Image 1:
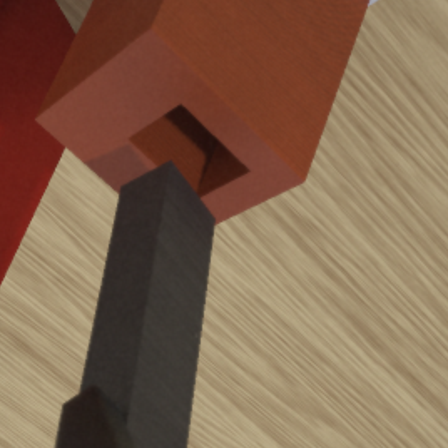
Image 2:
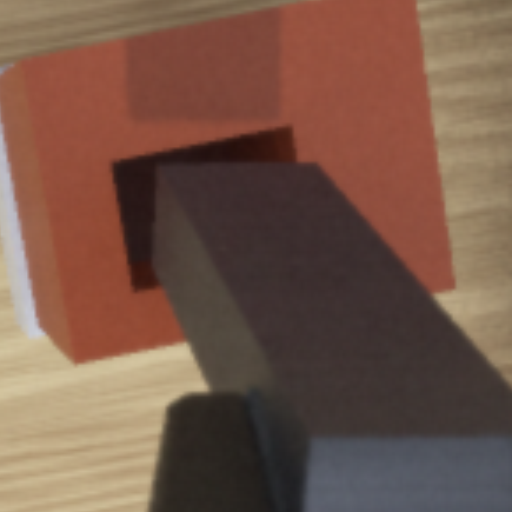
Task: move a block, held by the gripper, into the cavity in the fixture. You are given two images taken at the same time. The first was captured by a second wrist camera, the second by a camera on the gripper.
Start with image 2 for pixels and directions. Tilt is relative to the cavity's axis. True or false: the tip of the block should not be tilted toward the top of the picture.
True
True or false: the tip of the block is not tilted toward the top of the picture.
False
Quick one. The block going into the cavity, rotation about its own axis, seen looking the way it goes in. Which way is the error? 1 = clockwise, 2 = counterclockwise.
1
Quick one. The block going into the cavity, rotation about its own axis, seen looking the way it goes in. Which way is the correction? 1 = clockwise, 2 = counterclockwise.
2
